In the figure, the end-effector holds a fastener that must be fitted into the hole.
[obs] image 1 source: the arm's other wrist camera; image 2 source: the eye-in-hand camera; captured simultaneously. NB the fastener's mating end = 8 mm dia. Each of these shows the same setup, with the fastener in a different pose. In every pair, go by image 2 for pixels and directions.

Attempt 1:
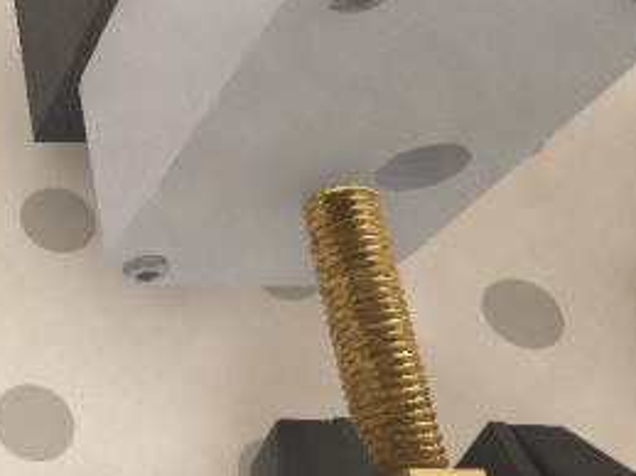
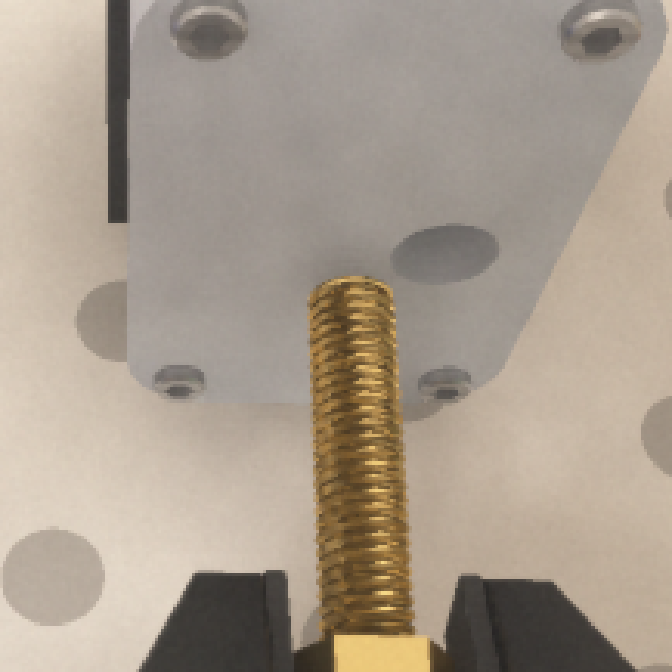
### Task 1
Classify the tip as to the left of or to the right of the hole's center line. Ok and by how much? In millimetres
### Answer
8.6 mm left
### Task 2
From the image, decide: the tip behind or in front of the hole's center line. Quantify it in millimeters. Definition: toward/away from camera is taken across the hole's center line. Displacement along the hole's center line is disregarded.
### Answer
1.8 mm behind
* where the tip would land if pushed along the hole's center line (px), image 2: (349, 277)
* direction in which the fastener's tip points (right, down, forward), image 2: [0.03, -0.91, 0.42]

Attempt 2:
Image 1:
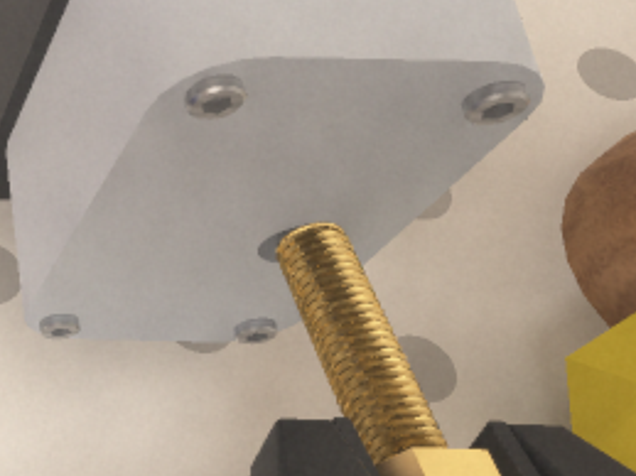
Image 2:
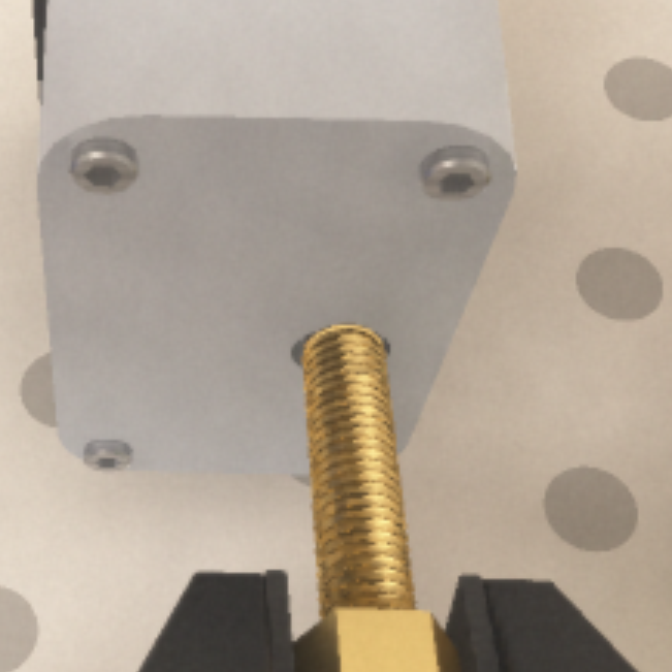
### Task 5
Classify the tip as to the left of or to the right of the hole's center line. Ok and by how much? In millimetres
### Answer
0.3 mm right
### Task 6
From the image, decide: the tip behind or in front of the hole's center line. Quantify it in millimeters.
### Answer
2.1 mm in front
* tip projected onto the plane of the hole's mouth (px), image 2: (342, 341)
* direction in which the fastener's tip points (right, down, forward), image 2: [0.04, -0.76, 0.65]
